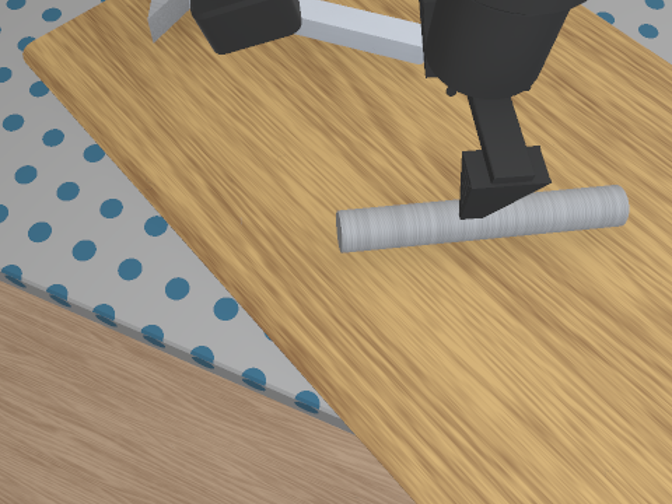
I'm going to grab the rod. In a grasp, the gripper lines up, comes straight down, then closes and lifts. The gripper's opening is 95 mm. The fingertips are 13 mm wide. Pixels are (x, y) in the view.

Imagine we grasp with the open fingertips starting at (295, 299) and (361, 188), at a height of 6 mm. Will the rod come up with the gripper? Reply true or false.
false
